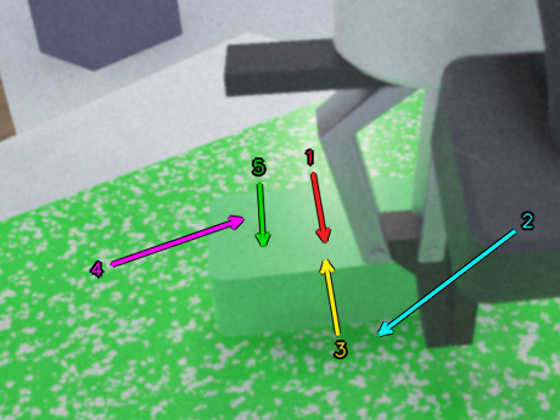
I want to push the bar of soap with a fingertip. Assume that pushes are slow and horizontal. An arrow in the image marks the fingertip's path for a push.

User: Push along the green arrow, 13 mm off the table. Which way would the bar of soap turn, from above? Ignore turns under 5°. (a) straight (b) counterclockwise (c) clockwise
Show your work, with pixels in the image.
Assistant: The push goes from (259, 184) to (263, 244).
In the image, it goes mostly down.
The center of mass is at (327, 251).
The push's line passes left of the center of mass.
Pushing down, left of the center of mass, turns it counterclockwise.
Answer: b
